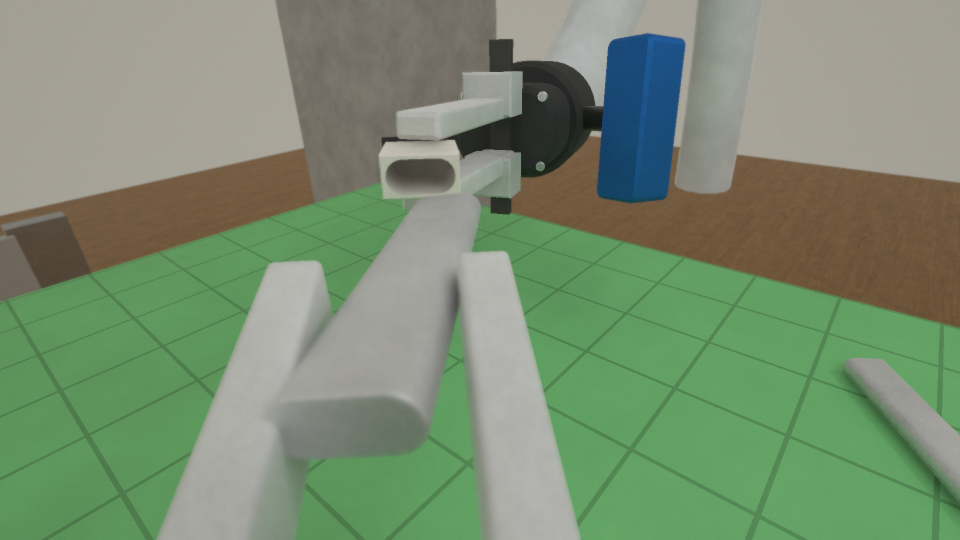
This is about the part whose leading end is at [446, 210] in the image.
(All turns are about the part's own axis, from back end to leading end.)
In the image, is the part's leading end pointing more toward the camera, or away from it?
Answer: away
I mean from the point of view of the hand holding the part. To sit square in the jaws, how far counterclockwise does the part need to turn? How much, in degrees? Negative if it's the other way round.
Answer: -6
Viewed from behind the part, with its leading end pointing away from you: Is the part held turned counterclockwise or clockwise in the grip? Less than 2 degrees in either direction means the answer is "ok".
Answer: counterclockwise
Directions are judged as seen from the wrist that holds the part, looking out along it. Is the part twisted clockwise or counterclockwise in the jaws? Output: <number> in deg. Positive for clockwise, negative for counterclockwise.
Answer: -6
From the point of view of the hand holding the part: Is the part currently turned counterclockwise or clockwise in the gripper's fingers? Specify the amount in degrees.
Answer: counterclockwise, 6 degrees
